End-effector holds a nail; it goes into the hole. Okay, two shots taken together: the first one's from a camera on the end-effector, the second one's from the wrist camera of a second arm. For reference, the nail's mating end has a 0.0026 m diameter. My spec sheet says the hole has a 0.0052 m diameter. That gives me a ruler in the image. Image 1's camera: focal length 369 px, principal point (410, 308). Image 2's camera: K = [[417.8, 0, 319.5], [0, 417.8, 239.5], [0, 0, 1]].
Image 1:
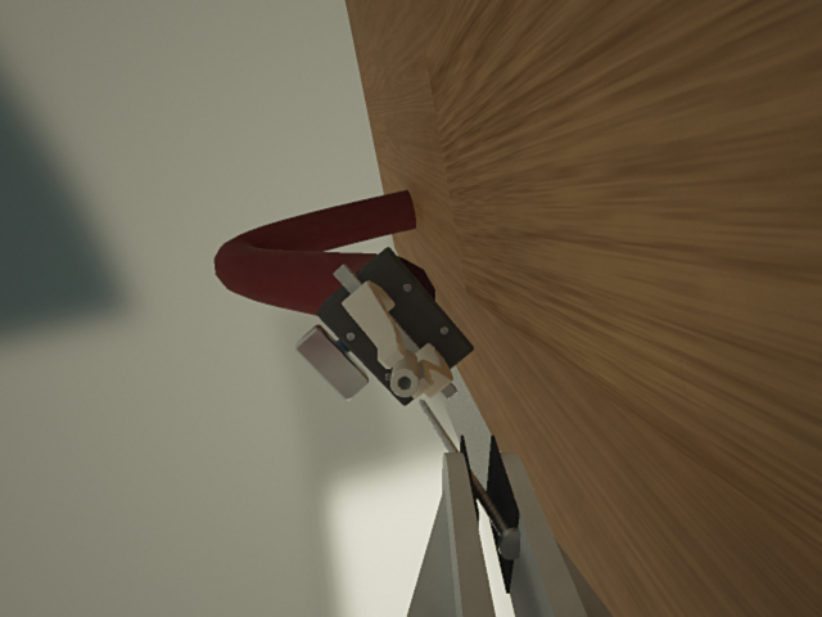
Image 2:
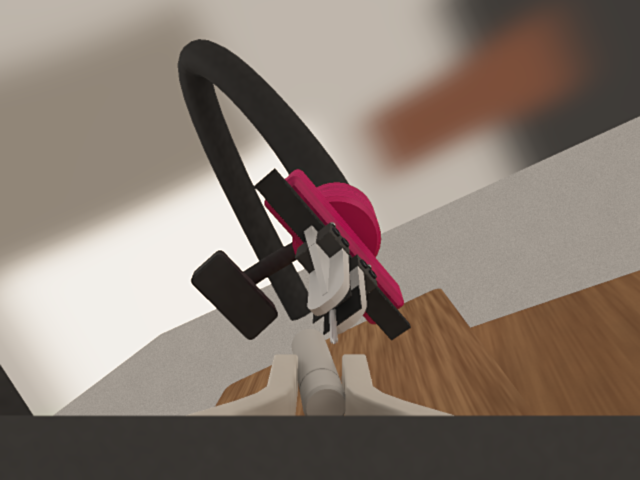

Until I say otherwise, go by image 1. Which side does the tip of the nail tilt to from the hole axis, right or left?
Left

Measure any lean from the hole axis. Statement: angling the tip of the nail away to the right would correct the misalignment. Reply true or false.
true

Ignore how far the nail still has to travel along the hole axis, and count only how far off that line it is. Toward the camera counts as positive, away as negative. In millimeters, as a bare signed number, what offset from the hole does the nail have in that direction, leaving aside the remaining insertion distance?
-6.3

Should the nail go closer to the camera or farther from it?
Closer

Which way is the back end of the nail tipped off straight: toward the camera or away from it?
The back end is tipped away from the camera.

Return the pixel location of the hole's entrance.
(404, 383)

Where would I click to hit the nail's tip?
(420, 399)

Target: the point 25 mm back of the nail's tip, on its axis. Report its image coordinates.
(438, 428)

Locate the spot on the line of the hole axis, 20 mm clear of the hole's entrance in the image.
(403, 402)

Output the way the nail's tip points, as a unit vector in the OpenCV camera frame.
[-0.21, -0.13, 0.97]

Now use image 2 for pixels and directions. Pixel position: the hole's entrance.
(308, 344)

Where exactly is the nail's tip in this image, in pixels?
(334, 343)

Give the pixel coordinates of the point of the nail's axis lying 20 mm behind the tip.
(333, 328)

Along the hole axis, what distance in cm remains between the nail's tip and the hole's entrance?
0.02 cm

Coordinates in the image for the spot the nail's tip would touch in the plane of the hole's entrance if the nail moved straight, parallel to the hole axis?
(334, 343)

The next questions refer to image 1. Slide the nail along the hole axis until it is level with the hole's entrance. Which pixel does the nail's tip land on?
(420, 399)

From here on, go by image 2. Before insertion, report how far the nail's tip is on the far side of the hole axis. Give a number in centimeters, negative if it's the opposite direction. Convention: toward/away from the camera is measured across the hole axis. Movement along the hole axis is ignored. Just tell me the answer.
0.30

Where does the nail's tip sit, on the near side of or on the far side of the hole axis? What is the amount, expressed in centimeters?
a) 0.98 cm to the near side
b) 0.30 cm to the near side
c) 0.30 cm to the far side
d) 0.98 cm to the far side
c
